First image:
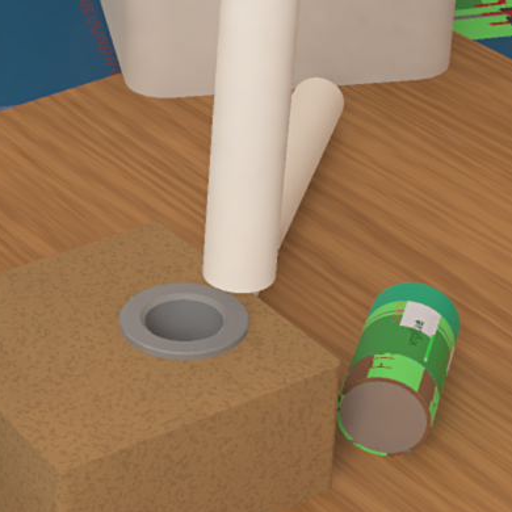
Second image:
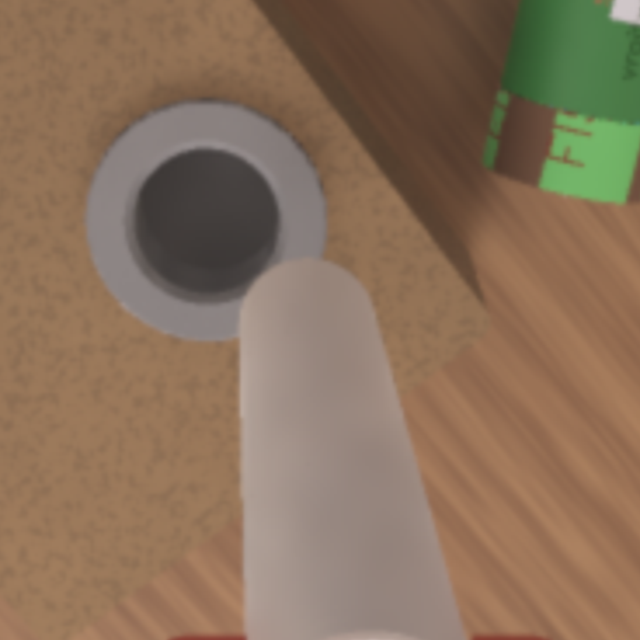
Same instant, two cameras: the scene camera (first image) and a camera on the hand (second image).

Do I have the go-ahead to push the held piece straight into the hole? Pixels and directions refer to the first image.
Not yet. Tilt the held piece's rear end 2° left, pivoting on its tip. Move the held piece 13.9 mm left and 10.1 mm farther from the camera. Then push it straight in.
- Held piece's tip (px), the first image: (238, 273)
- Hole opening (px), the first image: (183, 316)
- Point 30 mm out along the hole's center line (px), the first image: (185, 218)
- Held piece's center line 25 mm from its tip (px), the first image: (245, 187)
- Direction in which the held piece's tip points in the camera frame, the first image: [0.01, 0.84, 0.55]
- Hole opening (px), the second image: (206, 223)
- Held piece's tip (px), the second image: (307, 325)
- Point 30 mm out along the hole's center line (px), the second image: (196, 272)
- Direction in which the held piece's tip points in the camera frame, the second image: [-0.04, -0.36, 0.93]
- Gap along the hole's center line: 20.0 mm
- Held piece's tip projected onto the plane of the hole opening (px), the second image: (307, 290)
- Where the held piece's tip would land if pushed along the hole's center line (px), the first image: (236, 339)
